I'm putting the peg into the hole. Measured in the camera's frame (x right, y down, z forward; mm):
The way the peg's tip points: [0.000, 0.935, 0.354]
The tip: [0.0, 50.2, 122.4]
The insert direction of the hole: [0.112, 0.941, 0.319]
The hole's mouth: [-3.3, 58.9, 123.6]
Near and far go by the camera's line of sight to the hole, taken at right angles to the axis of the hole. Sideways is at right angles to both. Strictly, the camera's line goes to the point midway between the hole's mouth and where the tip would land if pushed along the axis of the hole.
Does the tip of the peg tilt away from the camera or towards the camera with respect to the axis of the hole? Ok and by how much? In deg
2.8° away

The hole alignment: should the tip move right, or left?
Left

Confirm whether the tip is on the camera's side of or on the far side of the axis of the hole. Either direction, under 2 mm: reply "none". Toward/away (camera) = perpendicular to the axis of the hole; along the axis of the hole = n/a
none

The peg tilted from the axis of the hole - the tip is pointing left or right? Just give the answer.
Left
